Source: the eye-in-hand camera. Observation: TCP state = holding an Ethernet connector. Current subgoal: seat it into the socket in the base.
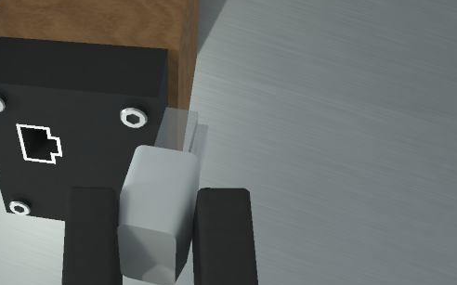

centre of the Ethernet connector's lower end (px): (181, 129)
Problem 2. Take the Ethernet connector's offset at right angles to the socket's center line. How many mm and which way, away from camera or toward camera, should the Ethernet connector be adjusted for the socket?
29 mm away from the camera.
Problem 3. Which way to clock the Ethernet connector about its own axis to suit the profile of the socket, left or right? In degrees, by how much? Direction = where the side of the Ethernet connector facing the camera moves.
0 degrees
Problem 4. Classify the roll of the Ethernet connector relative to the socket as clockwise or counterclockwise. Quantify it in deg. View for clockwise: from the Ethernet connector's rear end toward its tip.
0 degrees
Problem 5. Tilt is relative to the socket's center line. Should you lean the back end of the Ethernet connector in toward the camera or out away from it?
away
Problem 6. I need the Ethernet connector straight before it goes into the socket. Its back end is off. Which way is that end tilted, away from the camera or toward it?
Toward the camera.
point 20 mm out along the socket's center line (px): (12, 207)
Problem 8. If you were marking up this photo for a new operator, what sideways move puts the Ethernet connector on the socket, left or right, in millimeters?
Left, 31 mm
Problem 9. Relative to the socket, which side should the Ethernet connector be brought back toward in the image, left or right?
Left
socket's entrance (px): (36, 144)
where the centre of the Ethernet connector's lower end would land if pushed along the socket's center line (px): (185, 102)
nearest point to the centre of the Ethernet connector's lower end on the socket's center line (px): (27, 168)
